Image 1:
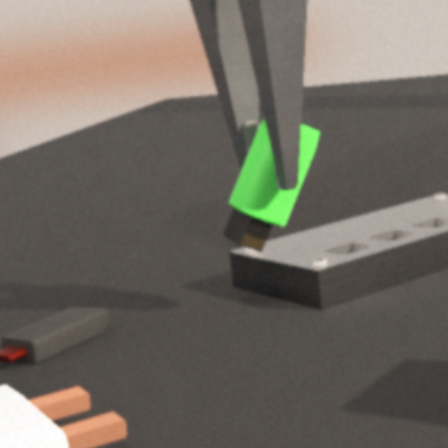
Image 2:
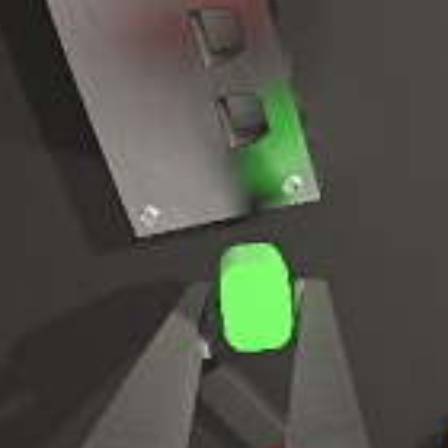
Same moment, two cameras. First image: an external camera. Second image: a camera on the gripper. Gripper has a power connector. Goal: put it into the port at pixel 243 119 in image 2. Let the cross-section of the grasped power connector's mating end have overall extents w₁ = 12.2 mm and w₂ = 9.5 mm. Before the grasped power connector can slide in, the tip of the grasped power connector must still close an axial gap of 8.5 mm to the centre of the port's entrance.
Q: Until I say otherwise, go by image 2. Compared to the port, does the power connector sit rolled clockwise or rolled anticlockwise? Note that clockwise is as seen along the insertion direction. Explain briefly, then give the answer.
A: Across its tip, its midline runs from (232, 279) to (271, 275)
Matched to the port, that would run from (232, 282) to (270, 271)
So it's rolled about 10° clockwise
Answer: clockwise
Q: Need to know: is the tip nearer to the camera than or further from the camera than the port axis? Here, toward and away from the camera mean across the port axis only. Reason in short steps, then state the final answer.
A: Image 2: tip at (251, 277), port at (243, 119)
Image 1: tip at (244, 244), port at (348, 248)
Let g be the gap along the axis, d the offset away from image 2's camera, and s the offset to the right in image 2
s ≈ 8.7 mm
In image 2 it looks 36.3 mm out along the axis: 0.41 g + 0.91 d - 0.05 s = 36.3
In image 1 it looks 4.0 mm out along the axis: 0.97 g - 0.06 d - 0.22 s = 4.0
Solving: g = 8.4 mm, d = 36.6 mm
Answer: further
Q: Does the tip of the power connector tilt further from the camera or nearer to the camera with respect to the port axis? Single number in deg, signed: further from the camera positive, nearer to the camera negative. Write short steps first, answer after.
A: If it were straight, the power connector would be seen about 36° from end-on
It's seen about 8° from end-on
Its back end leans 36 - 8 = 28° nearer to the camera, so its tip points further from the camera
Answer: 28
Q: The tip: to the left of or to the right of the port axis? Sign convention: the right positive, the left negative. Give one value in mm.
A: 8.7
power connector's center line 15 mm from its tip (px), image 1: (261, 201)
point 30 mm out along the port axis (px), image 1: (339, 160)
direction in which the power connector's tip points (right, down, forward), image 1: [-0.37, 0.93, 0.00]
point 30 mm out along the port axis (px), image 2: (228, 181)
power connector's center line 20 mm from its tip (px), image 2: (253, 289)
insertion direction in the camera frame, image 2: [-0.06, -0.55, 0.83]
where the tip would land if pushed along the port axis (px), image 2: (254, 257)
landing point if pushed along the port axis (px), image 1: (247, 270)
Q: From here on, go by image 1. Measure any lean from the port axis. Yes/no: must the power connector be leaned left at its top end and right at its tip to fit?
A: yes
